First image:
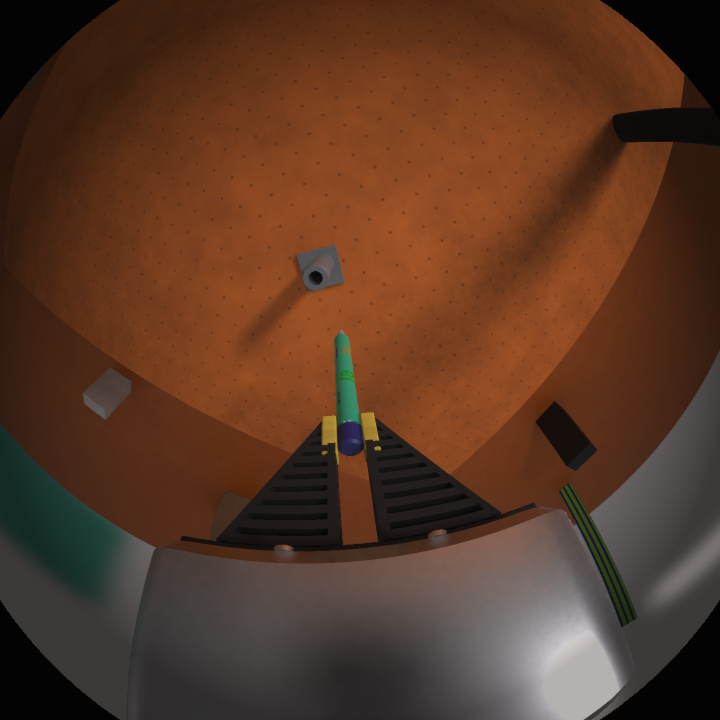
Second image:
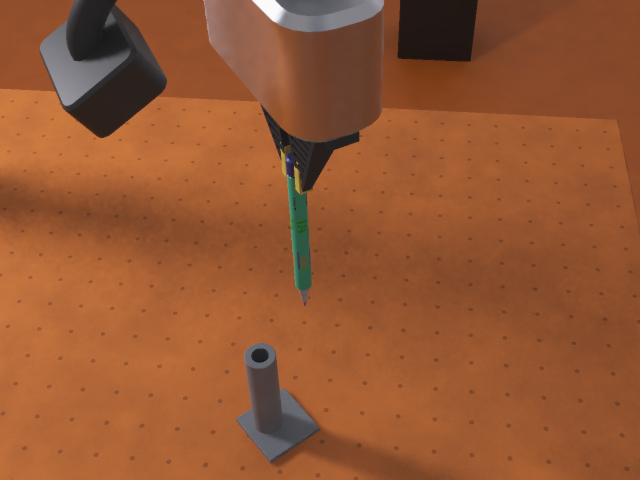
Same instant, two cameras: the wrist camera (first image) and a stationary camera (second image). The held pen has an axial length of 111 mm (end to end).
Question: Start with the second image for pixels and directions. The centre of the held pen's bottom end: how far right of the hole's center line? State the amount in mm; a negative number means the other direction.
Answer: +28.7
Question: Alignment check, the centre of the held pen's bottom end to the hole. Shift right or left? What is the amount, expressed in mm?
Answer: Left, 28.7 mm
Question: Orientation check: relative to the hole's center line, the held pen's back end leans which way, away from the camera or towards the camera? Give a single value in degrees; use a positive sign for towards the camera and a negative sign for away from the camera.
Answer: -3
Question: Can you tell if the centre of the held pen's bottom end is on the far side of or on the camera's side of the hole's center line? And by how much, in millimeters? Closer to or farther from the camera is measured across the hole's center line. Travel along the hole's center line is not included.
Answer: Far side, 27.9 mm
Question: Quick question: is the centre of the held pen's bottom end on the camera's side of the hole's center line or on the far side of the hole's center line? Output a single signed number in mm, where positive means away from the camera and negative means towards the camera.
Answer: +27.9
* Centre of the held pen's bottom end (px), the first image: (340, 329)
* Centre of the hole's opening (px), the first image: (315, 278)
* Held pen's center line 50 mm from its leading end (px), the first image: (343, 365)
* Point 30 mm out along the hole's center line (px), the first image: (309, 288)
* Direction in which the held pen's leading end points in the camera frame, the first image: [-0.09, -0.50, 0.86]
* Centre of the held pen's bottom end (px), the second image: (305, 305)
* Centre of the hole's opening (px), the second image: (260, 355)
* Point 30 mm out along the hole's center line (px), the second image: (255, 322)
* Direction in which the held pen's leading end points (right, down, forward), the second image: [0.03, 0.73, 0.68]
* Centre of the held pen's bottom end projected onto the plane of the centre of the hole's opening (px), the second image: (305, 313)
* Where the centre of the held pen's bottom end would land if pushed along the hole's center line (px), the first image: (340, 325)
